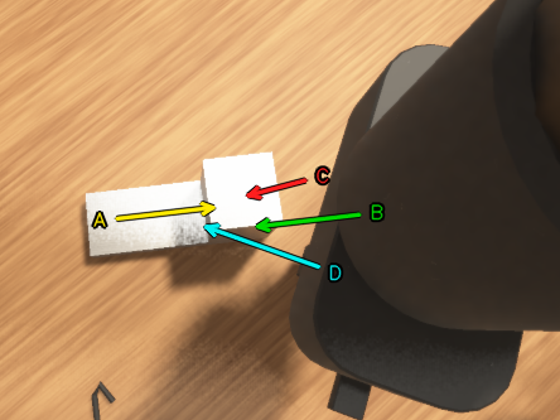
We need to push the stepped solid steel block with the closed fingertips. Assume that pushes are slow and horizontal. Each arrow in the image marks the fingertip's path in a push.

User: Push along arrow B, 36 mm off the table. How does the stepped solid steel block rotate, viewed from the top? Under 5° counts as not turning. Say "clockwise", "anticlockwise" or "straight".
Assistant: clockwise
